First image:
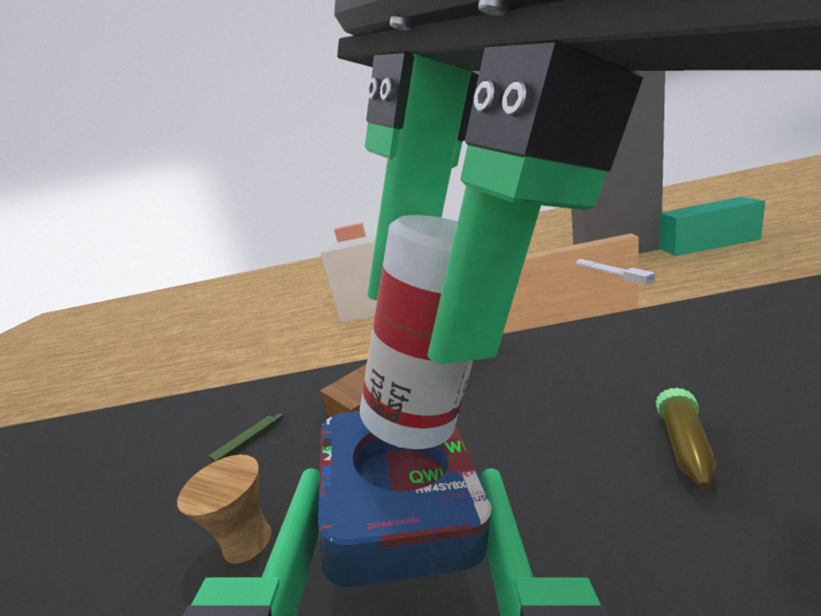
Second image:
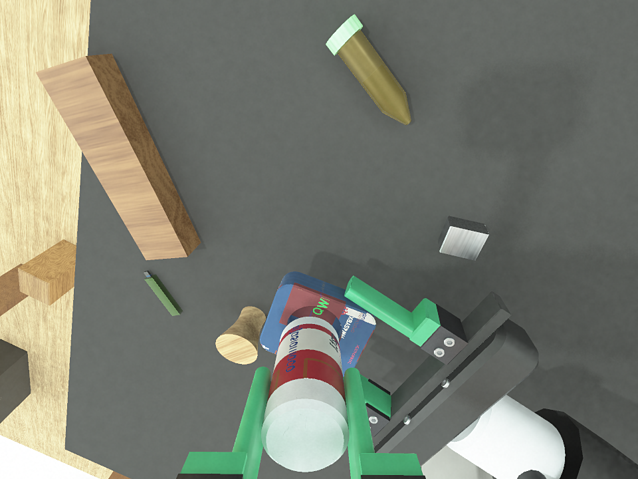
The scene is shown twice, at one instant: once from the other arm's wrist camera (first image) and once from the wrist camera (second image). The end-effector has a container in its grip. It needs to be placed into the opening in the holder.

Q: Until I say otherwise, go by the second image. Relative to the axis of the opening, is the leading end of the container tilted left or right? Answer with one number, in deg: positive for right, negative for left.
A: -5
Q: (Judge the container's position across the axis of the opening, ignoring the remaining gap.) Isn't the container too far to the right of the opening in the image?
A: No
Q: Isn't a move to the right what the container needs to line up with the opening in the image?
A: Yes
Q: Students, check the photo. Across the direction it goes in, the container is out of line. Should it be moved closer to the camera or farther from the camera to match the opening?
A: Farther
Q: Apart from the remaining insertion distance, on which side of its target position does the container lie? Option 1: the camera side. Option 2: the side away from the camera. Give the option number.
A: 1
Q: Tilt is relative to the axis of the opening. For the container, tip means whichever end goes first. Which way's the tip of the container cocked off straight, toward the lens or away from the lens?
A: Away
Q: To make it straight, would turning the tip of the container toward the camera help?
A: Yes
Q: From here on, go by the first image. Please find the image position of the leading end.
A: (406, 419)
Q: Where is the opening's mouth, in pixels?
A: (401, 454)
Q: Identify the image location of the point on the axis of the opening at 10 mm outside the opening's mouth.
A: (401, 428)
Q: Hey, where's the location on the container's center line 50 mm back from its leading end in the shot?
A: (439, 270)
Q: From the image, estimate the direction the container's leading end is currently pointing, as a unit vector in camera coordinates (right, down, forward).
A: [-0.18, 0.90, 0.40]
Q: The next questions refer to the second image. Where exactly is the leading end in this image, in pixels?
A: (309, 341)
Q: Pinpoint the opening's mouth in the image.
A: (314, 330)
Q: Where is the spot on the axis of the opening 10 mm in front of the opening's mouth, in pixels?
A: (311, 341)
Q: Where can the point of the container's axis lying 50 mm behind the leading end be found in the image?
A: (306, 415)
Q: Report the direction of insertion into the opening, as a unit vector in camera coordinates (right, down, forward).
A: [0.11, -0.36, 0.93]
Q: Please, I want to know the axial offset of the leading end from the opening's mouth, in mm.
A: 12.2 mm
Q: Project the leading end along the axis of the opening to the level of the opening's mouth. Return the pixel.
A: (312, 327)
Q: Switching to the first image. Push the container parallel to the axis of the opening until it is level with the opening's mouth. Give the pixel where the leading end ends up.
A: (406, 451)
